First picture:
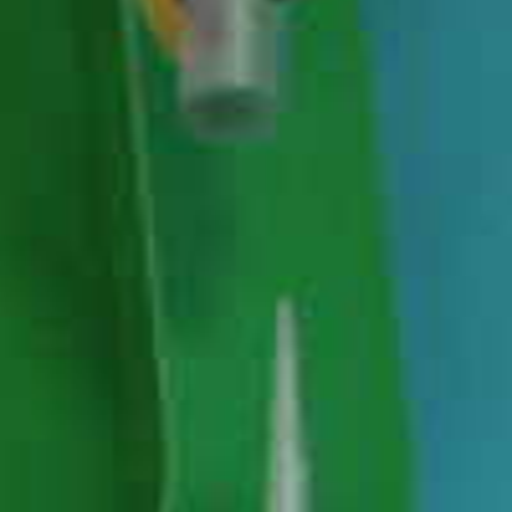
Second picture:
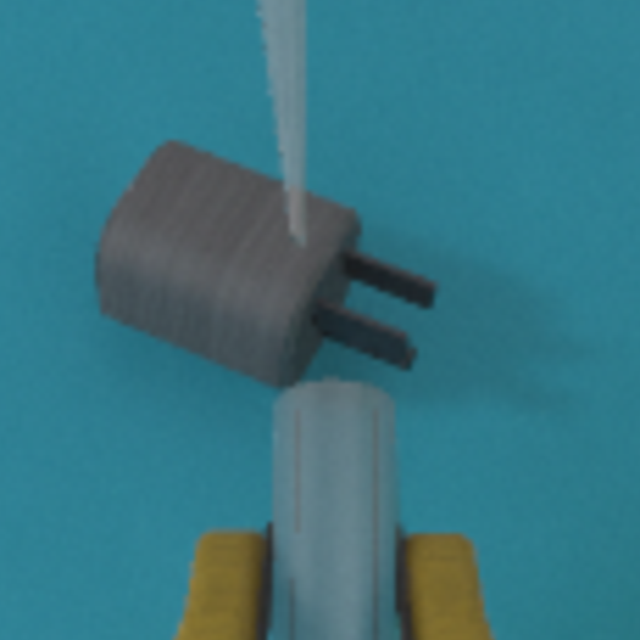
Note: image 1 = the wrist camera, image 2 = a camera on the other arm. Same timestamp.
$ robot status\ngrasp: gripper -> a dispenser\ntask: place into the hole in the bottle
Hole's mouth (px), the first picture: [230, 115]
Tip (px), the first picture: [285, 303]
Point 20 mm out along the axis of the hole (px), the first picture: [227, 253]
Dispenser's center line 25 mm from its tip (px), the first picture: [287, 478]
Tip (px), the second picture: [298, 240]
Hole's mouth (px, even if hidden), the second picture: [335, 408]
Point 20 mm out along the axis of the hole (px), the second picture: [335, 259]
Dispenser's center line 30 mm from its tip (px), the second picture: [285, 47]
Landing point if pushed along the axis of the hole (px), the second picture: [295, 432]
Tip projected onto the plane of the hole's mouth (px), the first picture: [288, 118]
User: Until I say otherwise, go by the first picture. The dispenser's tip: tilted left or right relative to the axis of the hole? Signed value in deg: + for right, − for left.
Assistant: -2
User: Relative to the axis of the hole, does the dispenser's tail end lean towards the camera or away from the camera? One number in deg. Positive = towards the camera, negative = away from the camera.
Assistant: 4
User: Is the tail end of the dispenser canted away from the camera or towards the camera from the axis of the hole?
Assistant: Towards
